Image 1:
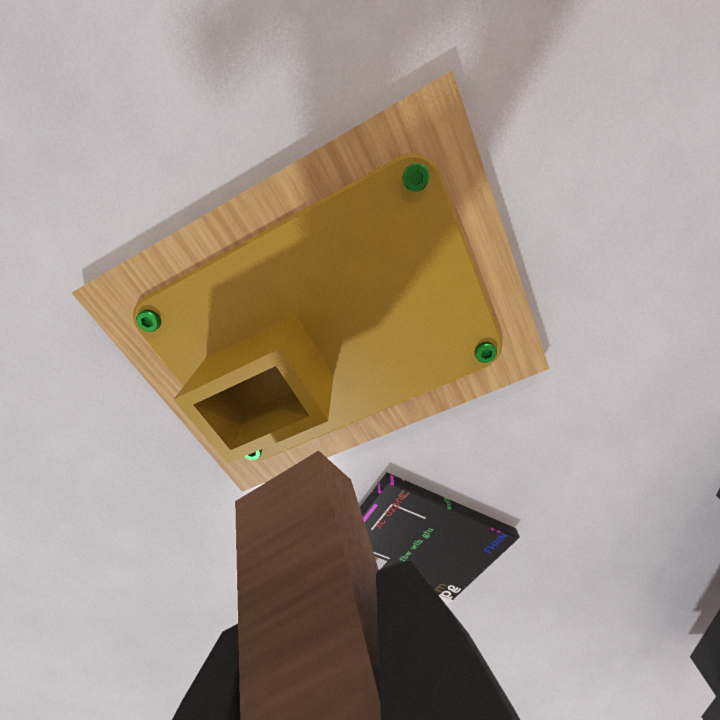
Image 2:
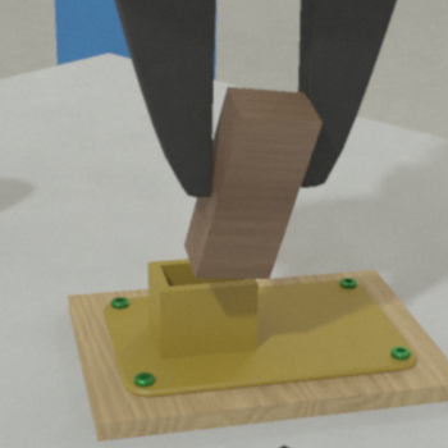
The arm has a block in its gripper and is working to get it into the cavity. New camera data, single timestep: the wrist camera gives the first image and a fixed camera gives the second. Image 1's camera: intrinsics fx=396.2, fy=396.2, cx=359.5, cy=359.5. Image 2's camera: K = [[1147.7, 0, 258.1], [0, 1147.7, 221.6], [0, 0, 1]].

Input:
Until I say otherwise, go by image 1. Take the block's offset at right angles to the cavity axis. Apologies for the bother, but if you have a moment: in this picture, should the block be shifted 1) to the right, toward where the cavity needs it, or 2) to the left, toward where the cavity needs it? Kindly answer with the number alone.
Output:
2
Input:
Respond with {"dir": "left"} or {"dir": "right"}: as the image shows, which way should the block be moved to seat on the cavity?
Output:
{"dir": "left"}
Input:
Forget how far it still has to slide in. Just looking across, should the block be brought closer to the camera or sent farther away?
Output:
closer
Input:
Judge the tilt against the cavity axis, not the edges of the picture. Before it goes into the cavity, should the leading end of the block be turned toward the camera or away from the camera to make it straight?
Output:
away
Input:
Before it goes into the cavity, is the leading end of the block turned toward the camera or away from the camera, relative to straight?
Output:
toward
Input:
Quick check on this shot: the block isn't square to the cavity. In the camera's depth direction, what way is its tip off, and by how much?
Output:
Toward the camera, 4.3°
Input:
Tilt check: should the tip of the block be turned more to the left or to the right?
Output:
right
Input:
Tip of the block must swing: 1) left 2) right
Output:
2
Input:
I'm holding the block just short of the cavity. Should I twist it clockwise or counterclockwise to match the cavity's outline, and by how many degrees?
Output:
Clockwise, 3.9 degrees.
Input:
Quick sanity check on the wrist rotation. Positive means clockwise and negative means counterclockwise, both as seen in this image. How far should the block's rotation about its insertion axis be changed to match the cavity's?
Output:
3.9°
